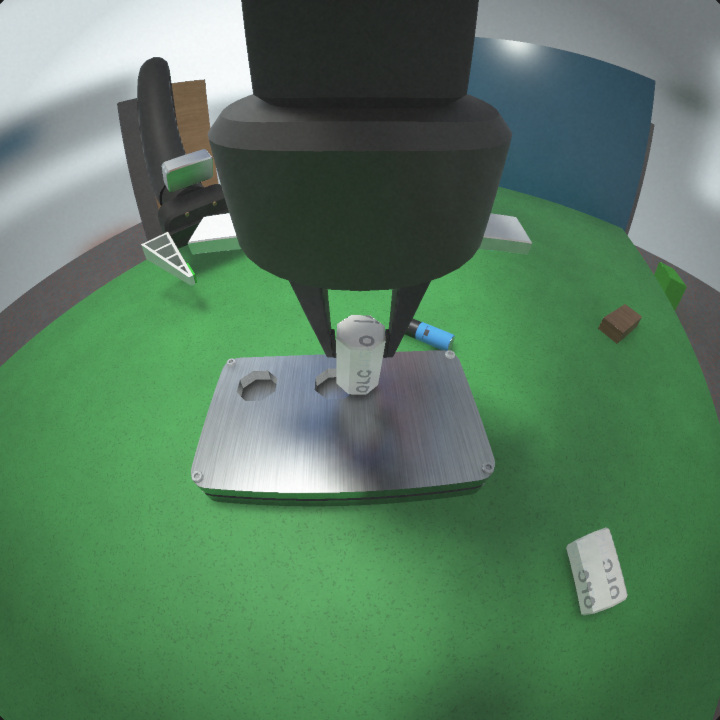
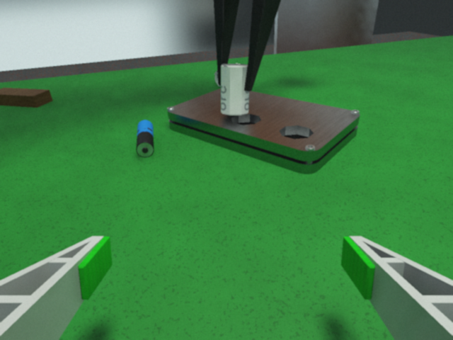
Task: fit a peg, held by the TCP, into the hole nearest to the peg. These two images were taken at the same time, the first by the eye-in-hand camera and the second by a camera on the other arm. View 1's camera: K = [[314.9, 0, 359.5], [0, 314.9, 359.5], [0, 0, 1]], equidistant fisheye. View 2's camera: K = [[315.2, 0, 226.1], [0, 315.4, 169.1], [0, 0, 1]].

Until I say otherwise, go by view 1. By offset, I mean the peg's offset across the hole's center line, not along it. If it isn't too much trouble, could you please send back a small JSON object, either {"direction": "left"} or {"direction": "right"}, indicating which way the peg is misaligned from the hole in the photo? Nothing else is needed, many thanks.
{"direction": "right"}

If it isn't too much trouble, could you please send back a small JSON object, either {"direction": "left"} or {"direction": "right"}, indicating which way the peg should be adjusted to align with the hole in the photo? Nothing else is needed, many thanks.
{"direction": "left"}

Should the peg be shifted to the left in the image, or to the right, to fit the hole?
It should be shifted to the left.

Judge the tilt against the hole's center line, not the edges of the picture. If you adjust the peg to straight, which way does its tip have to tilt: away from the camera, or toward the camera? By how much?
Toward the camera, 8 degrees

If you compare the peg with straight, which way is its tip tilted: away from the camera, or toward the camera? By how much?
Away from the camera, 8 degrees

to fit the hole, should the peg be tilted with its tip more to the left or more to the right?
right

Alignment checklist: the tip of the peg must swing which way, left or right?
right
